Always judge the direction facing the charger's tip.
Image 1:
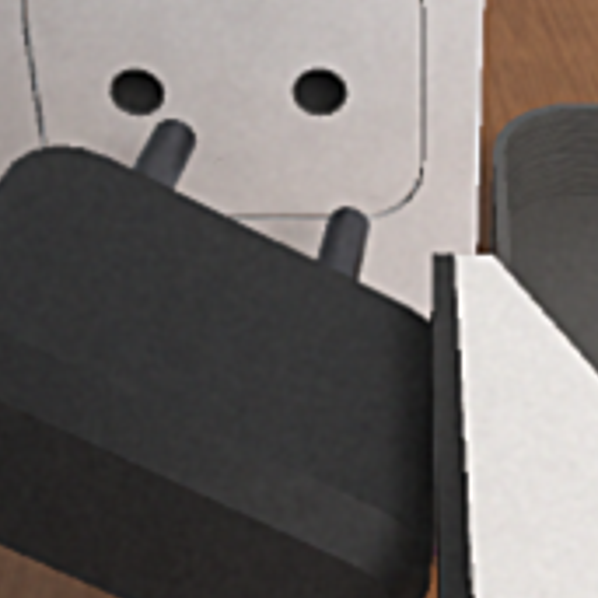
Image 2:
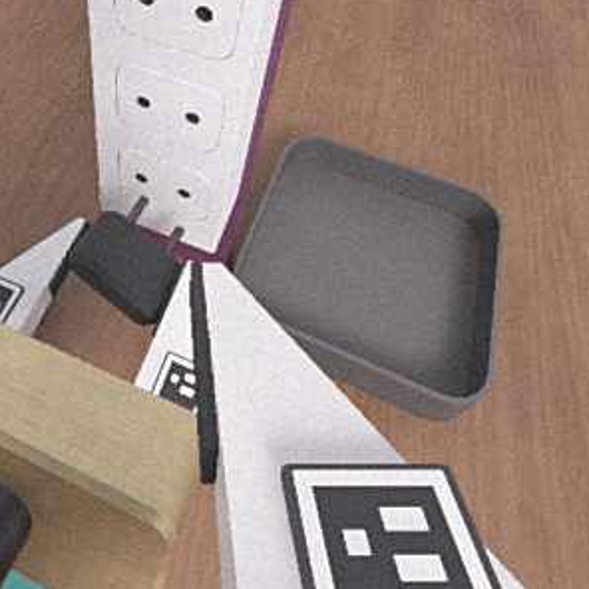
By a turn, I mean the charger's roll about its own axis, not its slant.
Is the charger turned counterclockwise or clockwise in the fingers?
counterclockwise

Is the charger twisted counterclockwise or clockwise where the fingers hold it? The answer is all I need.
counterclockwise
